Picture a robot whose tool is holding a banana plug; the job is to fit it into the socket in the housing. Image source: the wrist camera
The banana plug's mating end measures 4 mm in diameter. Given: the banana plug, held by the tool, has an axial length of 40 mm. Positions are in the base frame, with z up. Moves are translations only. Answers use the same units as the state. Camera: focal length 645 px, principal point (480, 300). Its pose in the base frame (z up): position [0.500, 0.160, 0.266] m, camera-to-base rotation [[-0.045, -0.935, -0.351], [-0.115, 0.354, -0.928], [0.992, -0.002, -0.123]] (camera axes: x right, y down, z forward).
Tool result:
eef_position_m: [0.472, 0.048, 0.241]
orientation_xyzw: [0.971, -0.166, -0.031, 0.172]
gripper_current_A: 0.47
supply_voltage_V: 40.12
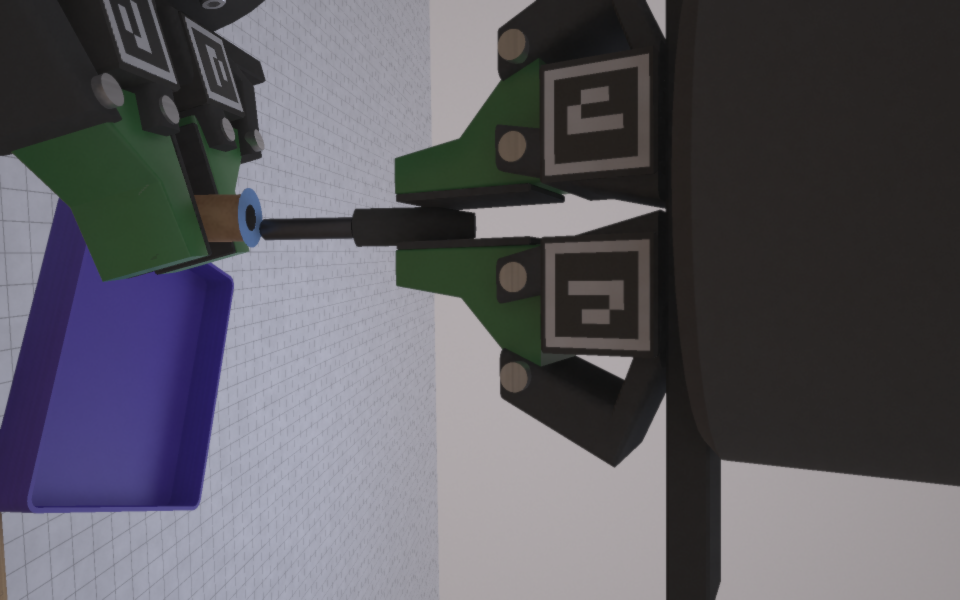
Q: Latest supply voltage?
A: 40.12 V
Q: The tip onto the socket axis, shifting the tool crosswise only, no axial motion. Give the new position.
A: [0.475, 0.052, 0.241]
